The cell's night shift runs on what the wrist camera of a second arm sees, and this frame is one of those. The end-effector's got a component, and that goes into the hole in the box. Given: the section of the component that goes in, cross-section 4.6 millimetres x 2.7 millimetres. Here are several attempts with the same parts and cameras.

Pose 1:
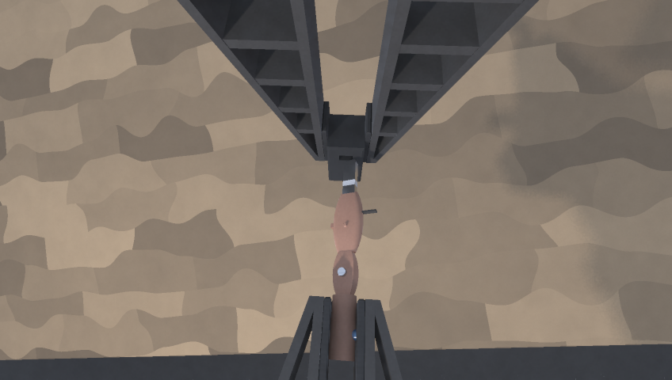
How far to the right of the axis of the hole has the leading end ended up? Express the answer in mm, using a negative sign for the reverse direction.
2.1
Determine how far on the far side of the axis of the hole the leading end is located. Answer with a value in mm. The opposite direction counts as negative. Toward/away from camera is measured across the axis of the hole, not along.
-0.1
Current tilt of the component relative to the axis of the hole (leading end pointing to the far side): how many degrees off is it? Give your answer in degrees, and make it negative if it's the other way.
1
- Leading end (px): (351, 161)

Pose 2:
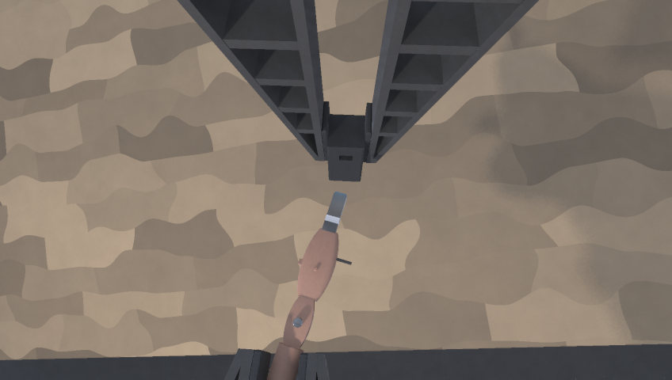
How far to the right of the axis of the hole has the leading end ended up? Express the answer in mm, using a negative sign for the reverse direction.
-1.1
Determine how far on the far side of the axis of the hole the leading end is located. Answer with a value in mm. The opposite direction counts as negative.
-2.8
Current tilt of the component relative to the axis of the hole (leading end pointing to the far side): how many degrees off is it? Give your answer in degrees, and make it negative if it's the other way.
-4
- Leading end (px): (341, 193)
